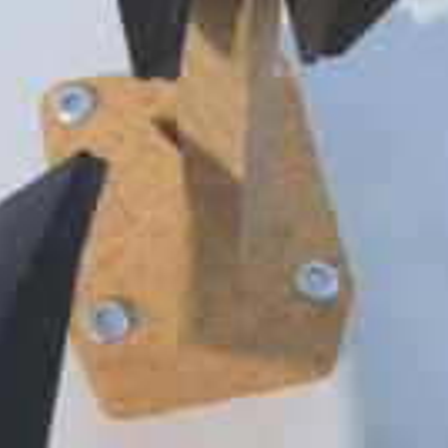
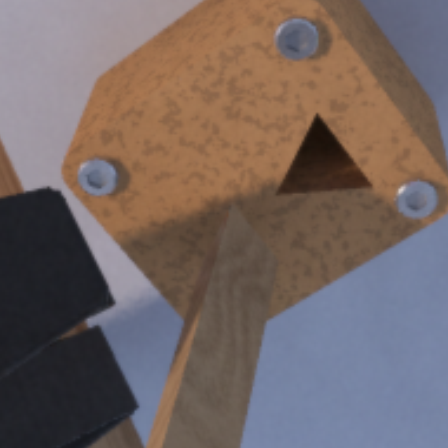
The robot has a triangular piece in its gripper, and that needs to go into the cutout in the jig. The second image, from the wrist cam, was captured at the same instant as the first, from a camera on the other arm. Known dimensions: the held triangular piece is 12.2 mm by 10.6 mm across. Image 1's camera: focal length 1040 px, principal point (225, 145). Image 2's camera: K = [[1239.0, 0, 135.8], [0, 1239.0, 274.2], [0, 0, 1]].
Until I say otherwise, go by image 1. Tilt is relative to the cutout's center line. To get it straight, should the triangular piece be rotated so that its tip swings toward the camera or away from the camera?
Toward the camera
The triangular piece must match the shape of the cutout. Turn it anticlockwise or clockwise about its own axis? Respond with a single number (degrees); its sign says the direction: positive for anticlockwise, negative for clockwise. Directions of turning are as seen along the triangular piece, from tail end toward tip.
0
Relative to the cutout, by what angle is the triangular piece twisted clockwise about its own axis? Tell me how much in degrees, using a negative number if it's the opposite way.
0
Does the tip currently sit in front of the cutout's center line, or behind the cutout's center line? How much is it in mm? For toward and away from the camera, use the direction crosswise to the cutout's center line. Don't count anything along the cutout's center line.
In front, 17 mm
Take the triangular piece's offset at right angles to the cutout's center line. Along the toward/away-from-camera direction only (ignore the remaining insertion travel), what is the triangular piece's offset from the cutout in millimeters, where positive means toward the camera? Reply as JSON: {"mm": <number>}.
{"mm": 17}
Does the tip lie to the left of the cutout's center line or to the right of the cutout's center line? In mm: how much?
Right, 5 mm
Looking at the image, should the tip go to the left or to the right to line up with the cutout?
Left
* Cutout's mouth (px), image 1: (197, 132)
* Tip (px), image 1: (230, 216)
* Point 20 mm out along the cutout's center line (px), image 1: (192, 63)
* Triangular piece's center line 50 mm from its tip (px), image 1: (232, 60)
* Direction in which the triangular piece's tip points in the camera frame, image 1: [0.00, 0.39, 0.92]
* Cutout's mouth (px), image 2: (321, 165)
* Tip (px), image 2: (237, 241)
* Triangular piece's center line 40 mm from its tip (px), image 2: (195, 399)
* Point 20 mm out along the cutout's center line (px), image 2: (323, 225)
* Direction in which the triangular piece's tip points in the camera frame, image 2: [0.20, -0.53, 0.82]
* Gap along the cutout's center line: 3 mm
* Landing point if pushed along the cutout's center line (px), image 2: (238, 231)
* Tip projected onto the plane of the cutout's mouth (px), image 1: (230, 225)
